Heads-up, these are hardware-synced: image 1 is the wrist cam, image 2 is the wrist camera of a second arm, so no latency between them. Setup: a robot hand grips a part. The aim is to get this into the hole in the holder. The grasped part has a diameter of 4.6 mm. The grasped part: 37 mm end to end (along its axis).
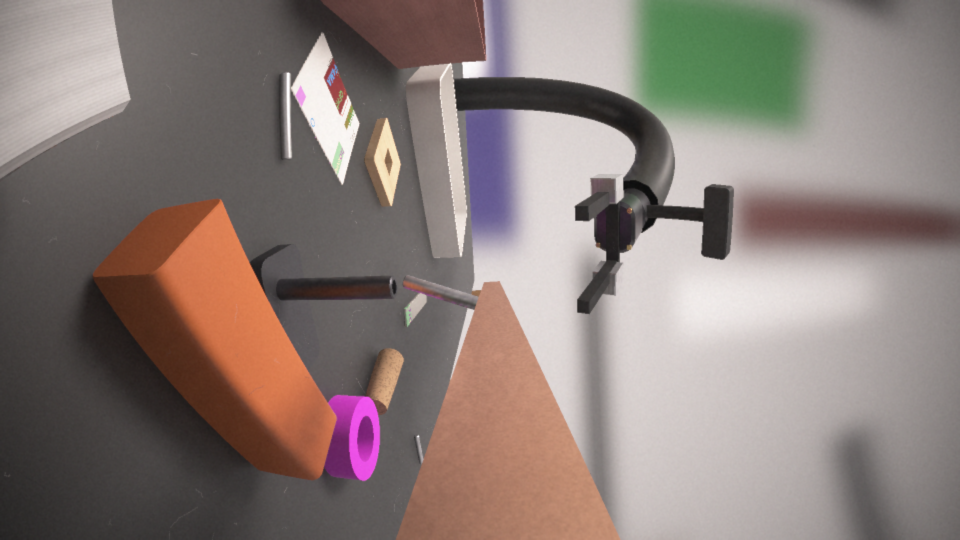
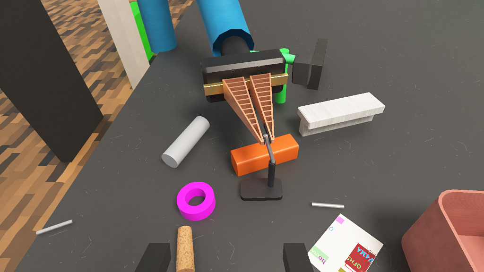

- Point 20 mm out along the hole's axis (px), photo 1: (452, 285)
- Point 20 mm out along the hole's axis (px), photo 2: (273, 149)
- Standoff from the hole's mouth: 2.9 mm
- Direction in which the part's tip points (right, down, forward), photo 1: [-0.94, -0.27, 0.19]
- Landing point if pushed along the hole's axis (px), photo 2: (273, 163)
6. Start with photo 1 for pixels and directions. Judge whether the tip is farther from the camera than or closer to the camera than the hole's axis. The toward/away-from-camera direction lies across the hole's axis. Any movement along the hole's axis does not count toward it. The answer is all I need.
Farther
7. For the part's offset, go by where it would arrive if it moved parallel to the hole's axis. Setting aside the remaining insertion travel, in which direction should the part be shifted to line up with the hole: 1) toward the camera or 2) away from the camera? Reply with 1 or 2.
1
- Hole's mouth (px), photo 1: (394, 287)
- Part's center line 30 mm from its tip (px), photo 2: (266, 140)
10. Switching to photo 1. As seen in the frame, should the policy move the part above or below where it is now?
Below
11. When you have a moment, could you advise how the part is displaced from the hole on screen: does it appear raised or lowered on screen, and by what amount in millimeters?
Raised, 2.0 mm
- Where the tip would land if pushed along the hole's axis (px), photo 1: (396, 281)
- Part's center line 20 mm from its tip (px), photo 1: (458, 298)
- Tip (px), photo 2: (273, 162)
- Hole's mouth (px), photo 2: (272, 161)
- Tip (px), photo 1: (404, 281)
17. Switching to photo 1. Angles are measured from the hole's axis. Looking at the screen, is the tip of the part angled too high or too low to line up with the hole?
Too high
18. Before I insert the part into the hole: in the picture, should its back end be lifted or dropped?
Lifted
